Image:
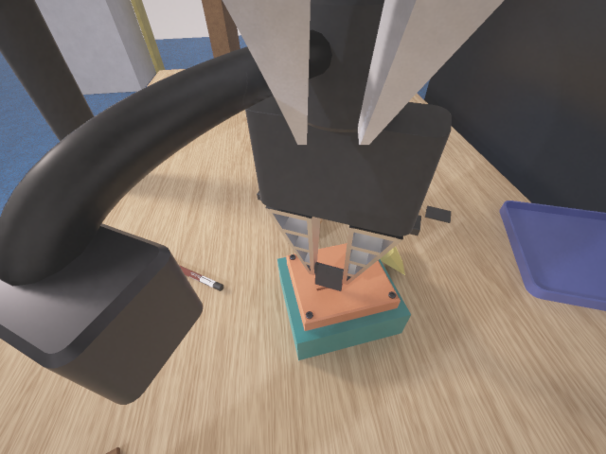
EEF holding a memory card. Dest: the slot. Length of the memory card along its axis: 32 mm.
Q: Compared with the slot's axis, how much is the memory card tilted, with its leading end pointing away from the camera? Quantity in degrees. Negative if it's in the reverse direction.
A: 2
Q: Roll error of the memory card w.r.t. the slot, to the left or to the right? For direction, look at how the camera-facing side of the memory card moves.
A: Left
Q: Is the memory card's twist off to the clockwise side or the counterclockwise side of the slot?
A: clockwise
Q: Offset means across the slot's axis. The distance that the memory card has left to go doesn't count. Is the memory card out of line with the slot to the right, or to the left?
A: left
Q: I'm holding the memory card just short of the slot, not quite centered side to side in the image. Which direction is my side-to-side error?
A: Leftward.
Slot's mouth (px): (329, 286)
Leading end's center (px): (328, 287)
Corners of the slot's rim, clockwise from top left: (316, 288), (342, 282), (343, 284), (317, 290)
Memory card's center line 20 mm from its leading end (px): (329, 274)
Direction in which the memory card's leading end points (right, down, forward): [0.02, 0.68, 0.73]
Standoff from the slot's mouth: 0.3 mm
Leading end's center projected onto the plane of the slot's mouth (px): (328, 287)
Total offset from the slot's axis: 1.6 mm
